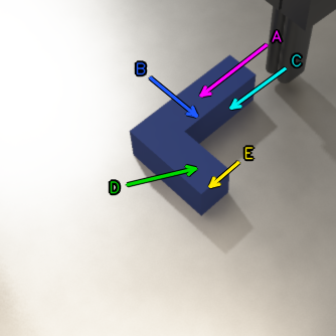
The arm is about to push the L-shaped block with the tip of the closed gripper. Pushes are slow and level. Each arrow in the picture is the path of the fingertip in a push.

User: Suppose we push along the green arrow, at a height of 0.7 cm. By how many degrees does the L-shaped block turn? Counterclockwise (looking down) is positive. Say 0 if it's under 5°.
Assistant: 17
